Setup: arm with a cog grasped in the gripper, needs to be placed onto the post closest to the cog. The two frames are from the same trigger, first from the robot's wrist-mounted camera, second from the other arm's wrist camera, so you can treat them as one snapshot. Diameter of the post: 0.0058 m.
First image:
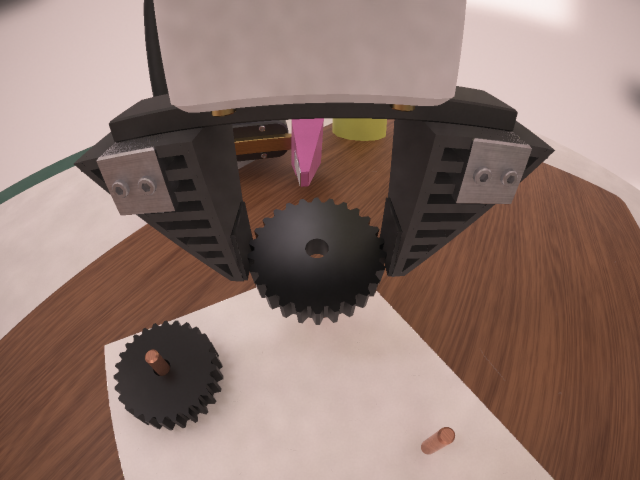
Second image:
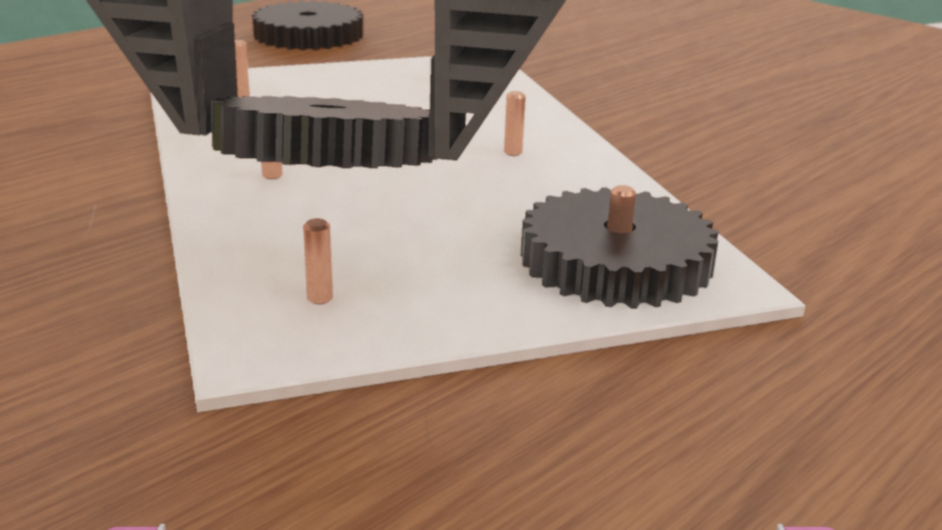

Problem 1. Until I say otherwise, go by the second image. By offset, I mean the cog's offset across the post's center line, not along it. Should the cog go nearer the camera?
Yes

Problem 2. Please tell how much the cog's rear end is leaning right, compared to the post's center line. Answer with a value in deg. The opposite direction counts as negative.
4

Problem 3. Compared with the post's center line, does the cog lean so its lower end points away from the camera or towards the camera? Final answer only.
towards

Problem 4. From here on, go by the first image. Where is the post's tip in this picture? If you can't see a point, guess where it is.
(322, 285)

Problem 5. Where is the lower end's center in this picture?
(317, 263)

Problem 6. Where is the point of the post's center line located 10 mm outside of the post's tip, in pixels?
(322, 267)

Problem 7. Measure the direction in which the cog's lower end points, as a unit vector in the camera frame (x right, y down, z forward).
[0.00, 0.59, 0.81]

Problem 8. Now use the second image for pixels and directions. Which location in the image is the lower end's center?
(326, 151)

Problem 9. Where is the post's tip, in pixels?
(316, 222)

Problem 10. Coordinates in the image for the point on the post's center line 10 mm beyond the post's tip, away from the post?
(314, 178)

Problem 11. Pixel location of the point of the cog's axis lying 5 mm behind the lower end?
(327, 127)

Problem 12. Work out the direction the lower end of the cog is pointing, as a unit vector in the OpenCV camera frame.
[-0.07, 0.97, 0.23]

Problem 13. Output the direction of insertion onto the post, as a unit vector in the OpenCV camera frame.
[-0.03, 0.88, 0.47]

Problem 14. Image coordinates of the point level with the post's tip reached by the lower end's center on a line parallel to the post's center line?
(329, 217)

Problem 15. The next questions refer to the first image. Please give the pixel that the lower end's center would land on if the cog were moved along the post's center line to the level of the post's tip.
(317, 290)
